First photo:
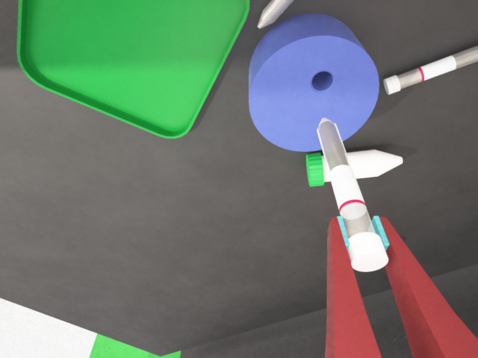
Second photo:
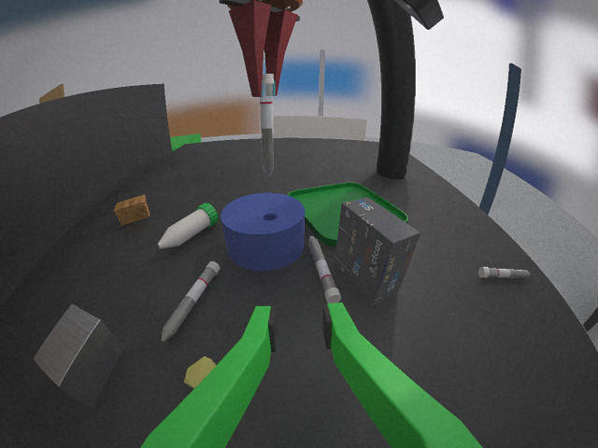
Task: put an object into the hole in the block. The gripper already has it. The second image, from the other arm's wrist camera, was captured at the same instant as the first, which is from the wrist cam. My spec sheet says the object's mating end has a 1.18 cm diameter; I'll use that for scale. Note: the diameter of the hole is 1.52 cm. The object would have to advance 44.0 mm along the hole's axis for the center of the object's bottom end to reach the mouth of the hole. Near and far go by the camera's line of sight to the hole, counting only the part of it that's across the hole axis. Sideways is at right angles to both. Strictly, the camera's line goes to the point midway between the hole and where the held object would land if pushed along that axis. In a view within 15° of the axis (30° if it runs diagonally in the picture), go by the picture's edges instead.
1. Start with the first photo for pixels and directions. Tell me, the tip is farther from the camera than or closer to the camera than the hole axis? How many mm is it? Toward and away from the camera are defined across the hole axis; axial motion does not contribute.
farther, 1.1 mm
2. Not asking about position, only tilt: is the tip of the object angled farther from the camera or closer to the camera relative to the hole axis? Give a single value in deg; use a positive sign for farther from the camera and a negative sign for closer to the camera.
0
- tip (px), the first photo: [323, 119]
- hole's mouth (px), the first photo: [322, 82]
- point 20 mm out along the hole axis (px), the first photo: [327, 95]
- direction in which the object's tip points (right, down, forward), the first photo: [0.02, -0.68, 0.73]
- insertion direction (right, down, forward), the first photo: [0.02, -0.68, 0.73]
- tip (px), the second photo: [268, 176]
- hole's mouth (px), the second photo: [269, 216]
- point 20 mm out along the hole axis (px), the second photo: [268, 200]
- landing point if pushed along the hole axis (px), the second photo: [270, 213]
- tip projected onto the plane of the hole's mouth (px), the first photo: [313, 87]
